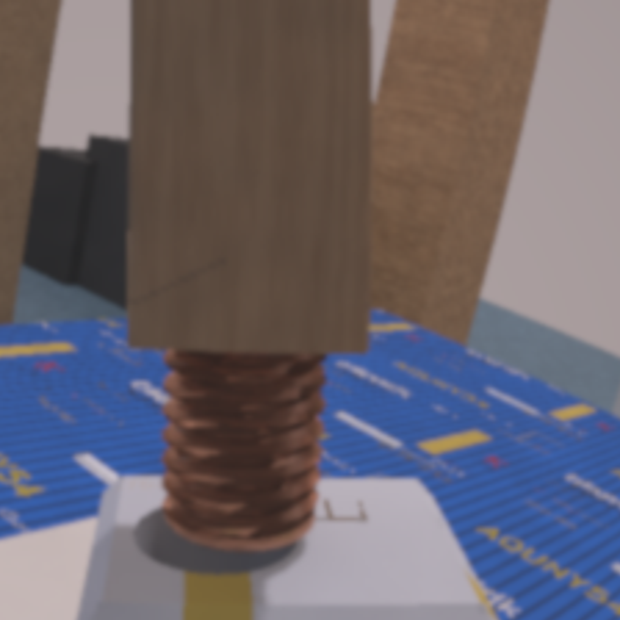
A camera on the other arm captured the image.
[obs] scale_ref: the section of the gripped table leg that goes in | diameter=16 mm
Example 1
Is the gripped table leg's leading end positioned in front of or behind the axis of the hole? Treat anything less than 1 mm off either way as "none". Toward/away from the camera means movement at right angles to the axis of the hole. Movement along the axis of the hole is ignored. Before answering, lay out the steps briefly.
Tip at [239, 517], hole at [215, 533]
Gap along the axis ≈ 2.0 mm
Pushed straight in, it lands at [238, 535]
Its miss has a component of 0.7 px toward the viewer
Scale that way ≈ 4.52 px/mm
Offset = 0.7 / 4.52 = 0.2 mm
Final answer: none
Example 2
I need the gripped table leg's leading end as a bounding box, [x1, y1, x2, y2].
[168, 487, 310, 551]
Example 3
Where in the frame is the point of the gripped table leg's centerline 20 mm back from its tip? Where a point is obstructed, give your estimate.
[246, 324]
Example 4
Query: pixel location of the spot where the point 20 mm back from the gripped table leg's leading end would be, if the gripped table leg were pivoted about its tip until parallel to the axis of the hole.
[246, 324]
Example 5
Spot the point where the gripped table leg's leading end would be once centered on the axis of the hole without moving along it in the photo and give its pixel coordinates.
[216, 515]
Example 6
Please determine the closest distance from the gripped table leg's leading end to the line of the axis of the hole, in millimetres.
2.4
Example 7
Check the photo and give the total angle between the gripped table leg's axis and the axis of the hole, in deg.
0
